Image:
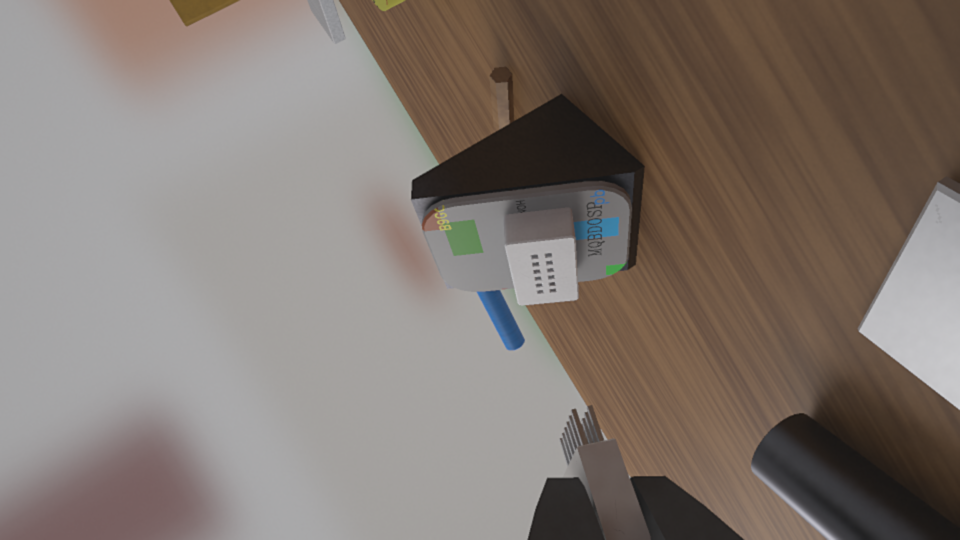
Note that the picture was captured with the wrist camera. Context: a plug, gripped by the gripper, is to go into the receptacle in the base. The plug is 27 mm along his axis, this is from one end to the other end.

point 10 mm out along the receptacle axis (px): (547, 307)
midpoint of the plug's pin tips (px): (574, 423)
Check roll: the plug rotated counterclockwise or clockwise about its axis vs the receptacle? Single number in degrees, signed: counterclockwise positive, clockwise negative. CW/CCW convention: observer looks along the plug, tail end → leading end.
-11.1
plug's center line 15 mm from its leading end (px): (597, 492)
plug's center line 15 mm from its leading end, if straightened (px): (582, 494)
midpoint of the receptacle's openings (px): (544, 274)
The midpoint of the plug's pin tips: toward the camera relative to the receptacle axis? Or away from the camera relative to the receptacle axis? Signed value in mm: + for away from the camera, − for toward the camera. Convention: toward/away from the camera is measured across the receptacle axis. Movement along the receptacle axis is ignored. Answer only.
-5.0
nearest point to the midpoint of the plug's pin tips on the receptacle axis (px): (558, 431)
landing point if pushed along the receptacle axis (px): (557, 262)
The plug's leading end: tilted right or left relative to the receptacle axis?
left
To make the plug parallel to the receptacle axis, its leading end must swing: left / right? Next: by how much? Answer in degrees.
11.7° right
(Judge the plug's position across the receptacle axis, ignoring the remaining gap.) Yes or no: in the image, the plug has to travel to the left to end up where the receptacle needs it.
Yes
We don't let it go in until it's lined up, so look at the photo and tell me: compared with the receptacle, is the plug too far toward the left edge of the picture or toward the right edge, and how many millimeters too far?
Toward the right edge, 3.7 mm
